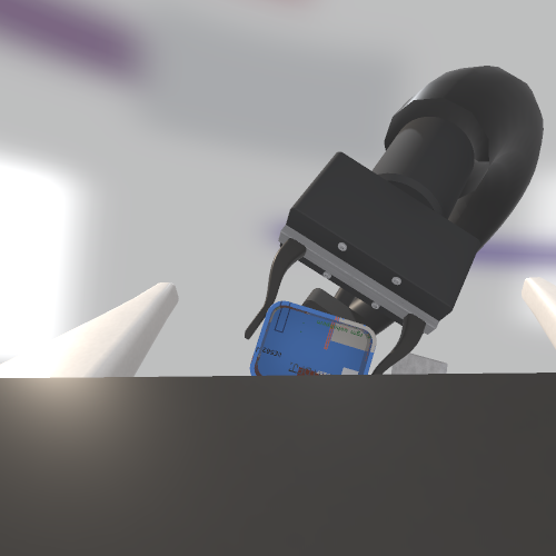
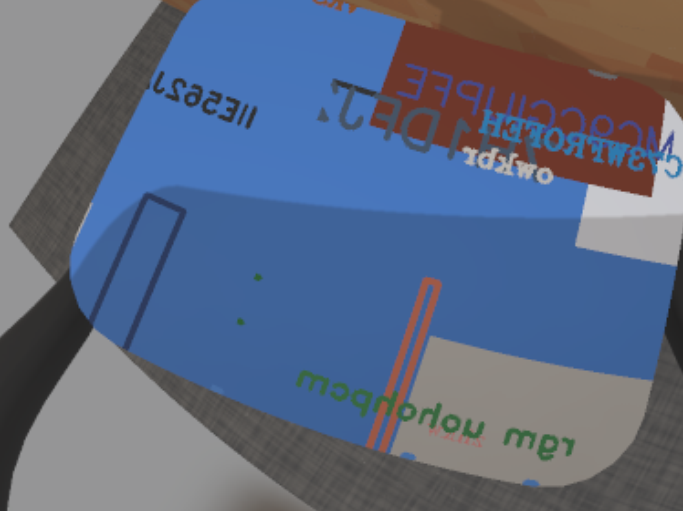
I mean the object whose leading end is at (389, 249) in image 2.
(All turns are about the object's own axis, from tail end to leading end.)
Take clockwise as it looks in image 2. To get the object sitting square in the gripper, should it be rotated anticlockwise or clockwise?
anticlockwise

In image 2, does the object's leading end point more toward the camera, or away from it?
away
